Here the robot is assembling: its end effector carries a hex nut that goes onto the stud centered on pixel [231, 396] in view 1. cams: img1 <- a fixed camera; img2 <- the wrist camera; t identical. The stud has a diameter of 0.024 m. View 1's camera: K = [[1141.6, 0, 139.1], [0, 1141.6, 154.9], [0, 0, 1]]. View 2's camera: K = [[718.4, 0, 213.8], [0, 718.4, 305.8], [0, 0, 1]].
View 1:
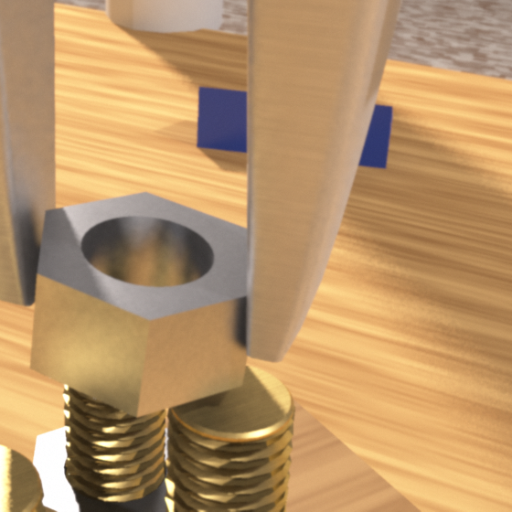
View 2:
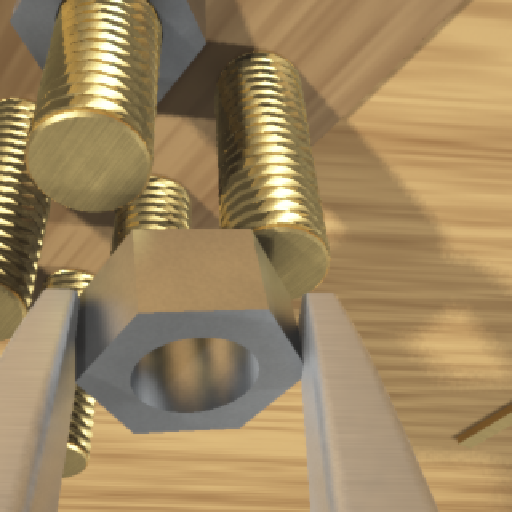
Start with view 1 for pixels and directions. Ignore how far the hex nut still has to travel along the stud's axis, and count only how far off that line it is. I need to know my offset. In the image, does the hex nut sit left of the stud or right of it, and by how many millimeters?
Left of it, 18 mm

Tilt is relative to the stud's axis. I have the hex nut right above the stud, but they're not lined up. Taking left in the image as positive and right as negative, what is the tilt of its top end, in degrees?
-6°

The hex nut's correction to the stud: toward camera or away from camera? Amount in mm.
Toward camera, 6 mm.

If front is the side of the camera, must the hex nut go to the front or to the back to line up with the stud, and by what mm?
To the front, 6 mm.

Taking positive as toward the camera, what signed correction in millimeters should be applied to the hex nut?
+6 mm

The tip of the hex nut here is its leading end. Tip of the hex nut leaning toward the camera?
No
